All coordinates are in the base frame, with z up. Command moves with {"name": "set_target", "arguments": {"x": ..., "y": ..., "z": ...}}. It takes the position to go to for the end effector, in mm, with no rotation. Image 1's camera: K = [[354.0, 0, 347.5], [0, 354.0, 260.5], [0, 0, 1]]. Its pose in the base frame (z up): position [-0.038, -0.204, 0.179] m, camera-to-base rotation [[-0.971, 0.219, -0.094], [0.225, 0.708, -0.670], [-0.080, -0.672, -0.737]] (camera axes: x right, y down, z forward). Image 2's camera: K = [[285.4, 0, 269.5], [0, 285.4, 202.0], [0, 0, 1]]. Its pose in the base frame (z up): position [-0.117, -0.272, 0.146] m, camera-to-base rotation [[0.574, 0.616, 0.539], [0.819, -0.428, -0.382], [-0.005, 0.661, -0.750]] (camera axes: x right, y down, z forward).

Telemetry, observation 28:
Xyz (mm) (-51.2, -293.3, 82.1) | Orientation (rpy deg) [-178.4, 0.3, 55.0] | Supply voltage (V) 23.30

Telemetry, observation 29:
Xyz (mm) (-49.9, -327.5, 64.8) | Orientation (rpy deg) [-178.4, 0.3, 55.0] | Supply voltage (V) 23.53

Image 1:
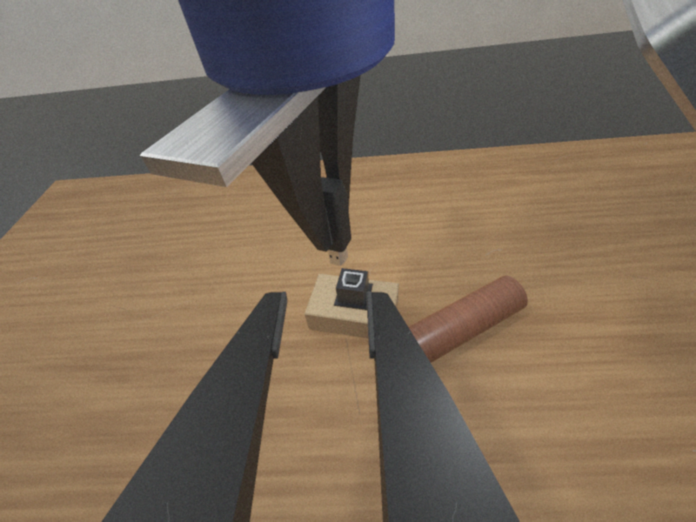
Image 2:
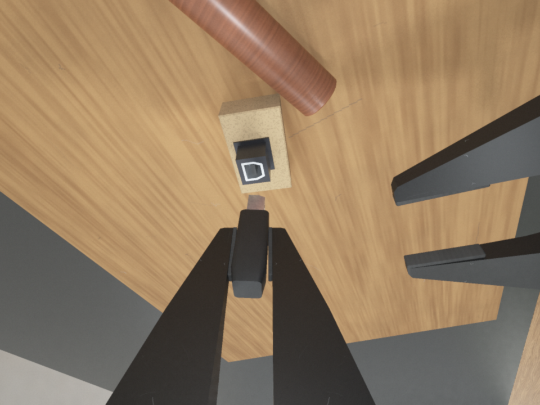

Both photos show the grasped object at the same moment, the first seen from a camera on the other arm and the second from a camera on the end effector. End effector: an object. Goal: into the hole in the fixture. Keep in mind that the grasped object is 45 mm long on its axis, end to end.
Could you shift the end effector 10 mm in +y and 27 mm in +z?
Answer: {"name": "set_target", "arguments": {"x": -49.9, "y": -317.5, "z": 91.8}}
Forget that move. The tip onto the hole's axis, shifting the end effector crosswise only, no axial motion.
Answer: {"name": "set_target", "arguments": {"x": -55.7, "y": -326.2, "z": 64.8}}
